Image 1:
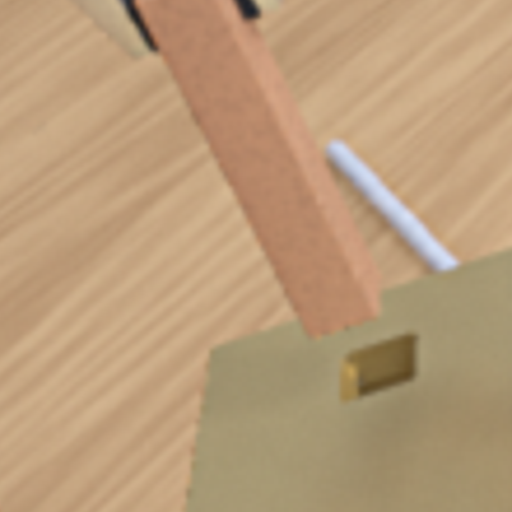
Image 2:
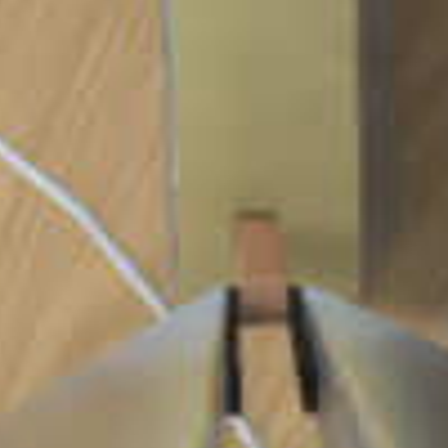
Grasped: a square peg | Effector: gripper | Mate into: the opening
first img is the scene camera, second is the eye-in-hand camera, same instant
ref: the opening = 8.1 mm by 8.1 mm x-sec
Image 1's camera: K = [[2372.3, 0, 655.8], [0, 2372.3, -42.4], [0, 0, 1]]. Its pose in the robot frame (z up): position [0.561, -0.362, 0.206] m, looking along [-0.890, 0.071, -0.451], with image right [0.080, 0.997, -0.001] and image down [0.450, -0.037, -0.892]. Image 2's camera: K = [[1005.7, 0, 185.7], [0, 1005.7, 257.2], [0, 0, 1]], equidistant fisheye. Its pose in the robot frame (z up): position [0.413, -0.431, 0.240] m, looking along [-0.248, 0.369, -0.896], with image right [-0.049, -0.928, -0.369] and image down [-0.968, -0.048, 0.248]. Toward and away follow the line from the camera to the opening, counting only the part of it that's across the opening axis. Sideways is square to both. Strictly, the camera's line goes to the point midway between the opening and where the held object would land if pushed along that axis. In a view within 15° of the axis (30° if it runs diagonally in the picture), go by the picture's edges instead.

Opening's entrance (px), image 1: (378, 367)
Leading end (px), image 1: (346, 309)
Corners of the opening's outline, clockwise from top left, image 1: (342, 355), (417, 329), (416, 379), (338, 405)
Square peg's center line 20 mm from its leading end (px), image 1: (262, 143)
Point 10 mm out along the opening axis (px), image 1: (338, 288)
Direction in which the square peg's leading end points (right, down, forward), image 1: [0.33, 0.83, 0.45]
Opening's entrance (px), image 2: (257, 233)
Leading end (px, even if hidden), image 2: (257, 237)
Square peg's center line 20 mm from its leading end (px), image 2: (260, 266)
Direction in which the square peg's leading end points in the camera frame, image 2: [0.04, -0.25, 0.97]
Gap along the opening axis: 8.2 mm
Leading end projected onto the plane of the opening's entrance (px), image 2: (256, 227)
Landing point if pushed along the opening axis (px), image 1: (379, 373)
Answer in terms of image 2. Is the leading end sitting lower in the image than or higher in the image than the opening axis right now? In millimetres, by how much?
1.1 mm higher
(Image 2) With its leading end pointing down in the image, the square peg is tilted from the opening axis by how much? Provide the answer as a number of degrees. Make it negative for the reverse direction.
0.0
